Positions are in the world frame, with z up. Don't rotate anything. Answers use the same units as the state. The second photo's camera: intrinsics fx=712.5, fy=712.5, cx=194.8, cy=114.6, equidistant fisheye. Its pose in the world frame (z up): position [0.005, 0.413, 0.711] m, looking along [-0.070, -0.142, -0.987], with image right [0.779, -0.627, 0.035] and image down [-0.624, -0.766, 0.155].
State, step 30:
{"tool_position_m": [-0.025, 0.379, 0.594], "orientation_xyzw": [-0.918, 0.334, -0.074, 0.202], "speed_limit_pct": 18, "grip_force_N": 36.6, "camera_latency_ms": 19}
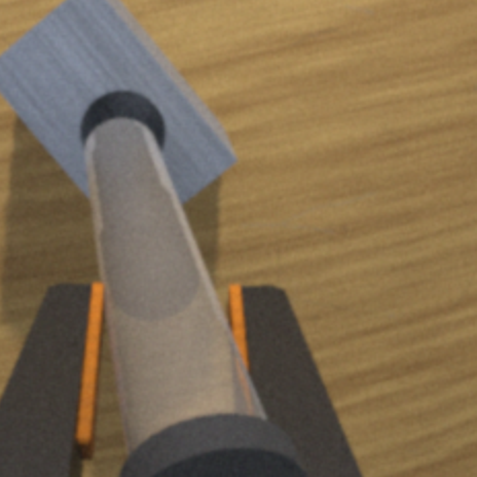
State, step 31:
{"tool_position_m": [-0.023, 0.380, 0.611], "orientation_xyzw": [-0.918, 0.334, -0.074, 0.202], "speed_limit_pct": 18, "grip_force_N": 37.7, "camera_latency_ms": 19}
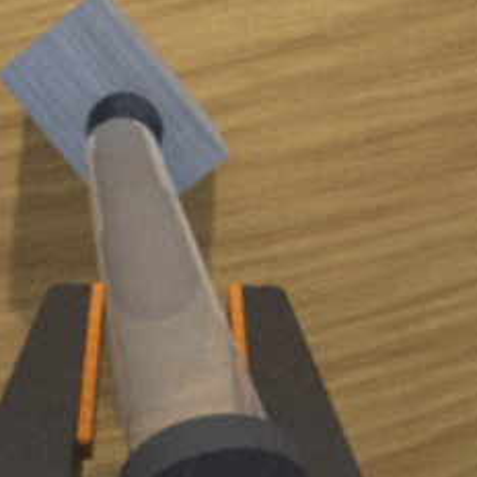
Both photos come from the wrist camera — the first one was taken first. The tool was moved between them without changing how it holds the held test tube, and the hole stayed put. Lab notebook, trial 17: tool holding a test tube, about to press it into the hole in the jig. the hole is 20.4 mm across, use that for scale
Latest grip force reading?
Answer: 37.7 N
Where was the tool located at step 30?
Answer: [-0.025, 0.379, 0.594]
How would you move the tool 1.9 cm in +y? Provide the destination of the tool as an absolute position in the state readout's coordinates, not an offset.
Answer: [-0.023, 0.399, 0.611]
